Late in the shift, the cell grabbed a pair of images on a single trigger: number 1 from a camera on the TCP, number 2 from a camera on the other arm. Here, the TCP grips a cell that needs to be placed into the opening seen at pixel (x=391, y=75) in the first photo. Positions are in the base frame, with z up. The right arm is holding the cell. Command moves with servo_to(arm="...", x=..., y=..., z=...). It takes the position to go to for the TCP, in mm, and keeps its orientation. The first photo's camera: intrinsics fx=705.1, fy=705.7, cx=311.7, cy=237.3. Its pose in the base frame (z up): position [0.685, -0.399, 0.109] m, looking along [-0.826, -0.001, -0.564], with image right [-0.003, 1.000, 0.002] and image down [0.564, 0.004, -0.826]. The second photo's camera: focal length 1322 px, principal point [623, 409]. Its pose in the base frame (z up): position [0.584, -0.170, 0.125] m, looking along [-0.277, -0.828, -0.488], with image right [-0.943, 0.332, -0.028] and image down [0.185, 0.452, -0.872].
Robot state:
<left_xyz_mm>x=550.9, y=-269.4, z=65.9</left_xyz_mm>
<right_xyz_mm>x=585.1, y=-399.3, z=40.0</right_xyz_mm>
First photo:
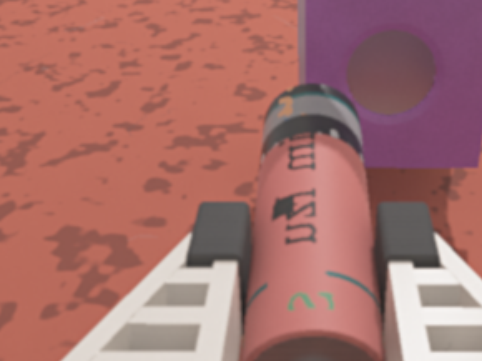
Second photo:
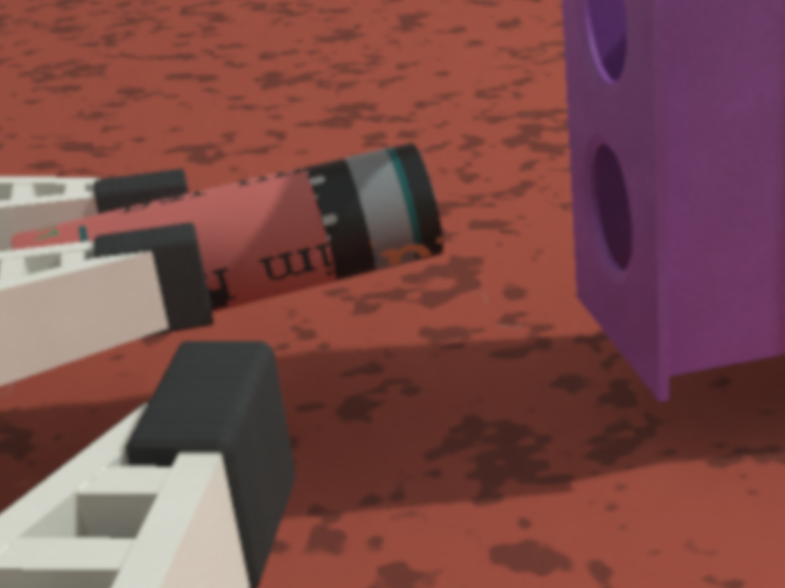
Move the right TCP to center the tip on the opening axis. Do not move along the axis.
servo_to(arm="right", x=585.1, y=-379.4, z=40.6)

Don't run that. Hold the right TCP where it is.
servo_to(arm="right", x=585.1, y=-399.3, z=40.0)
